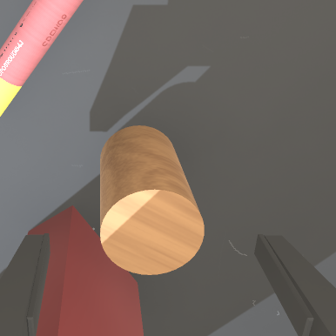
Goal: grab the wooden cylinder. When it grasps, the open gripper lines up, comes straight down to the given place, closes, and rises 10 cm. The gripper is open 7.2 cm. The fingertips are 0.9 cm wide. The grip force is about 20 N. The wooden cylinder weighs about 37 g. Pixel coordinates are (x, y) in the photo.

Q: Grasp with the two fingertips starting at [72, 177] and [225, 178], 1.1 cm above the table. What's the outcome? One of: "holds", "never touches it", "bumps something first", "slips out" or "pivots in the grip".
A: holds
